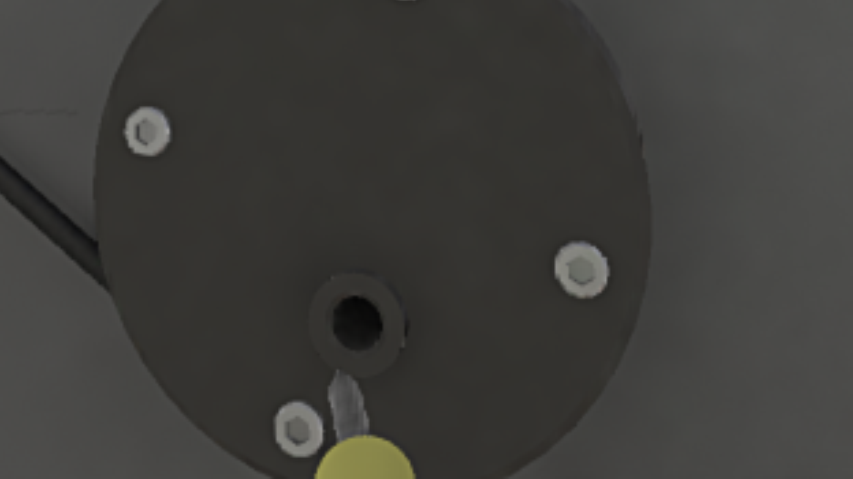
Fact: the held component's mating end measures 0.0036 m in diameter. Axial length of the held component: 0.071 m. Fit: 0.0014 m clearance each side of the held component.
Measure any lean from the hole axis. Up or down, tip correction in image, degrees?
Down 11°
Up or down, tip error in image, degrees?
Up 11°
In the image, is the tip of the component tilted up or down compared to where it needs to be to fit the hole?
up
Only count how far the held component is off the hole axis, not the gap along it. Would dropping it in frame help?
No
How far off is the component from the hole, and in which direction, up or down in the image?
2.6 mm down
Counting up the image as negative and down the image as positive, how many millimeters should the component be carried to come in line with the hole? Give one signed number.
-2.6 mm
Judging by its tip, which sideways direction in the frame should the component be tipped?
Right
